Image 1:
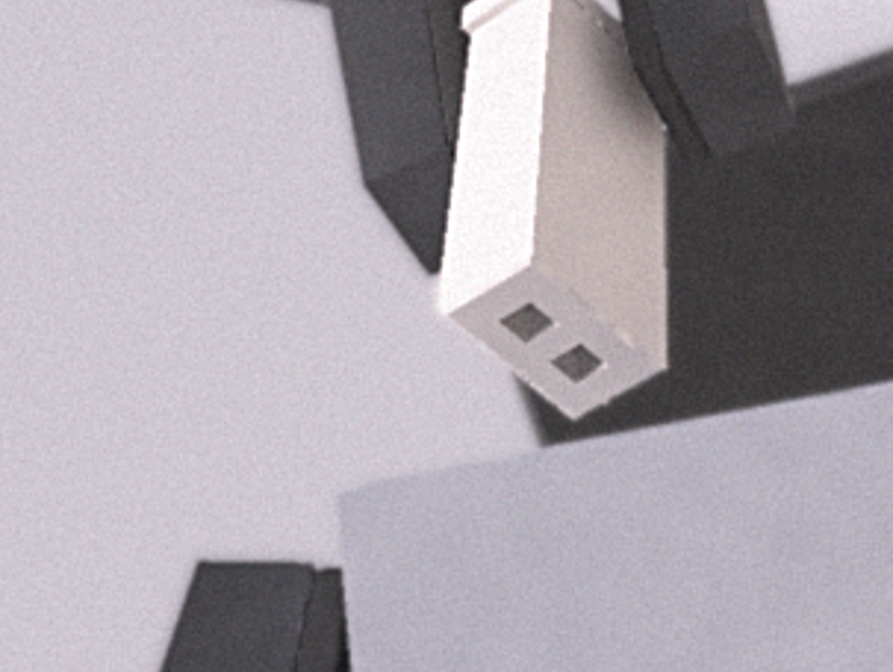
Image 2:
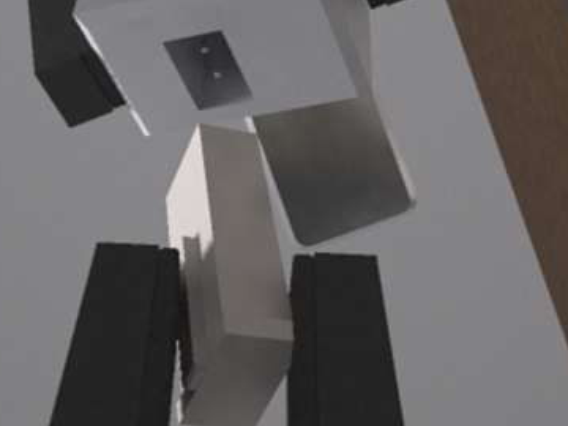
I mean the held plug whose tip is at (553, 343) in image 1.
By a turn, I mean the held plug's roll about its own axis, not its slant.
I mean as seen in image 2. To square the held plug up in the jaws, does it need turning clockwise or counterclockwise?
counterclockwise

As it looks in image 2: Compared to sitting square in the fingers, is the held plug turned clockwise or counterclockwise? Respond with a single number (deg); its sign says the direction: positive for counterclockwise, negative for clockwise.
-18
